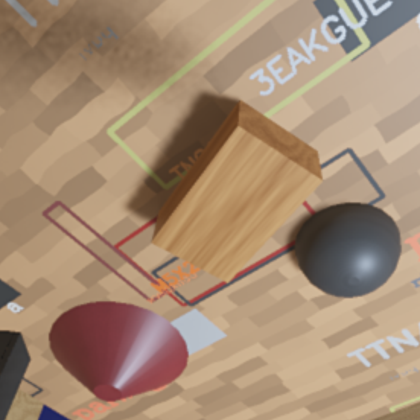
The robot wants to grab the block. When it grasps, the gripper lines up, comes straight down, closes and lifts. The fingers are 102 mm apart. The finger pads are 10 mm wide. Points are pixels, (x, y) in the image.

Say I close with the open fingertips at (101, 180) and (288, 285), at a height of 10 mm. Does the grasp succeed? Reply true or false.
true
